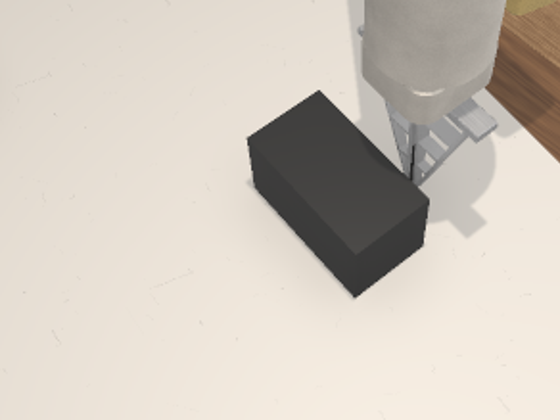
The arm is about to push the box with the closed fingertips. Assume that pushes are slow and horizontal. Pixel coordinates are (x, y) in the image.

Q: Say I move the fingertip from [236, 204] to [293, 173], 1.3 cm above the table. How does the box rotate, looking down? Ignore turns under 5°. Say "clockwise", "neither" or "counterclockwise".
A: clockwise
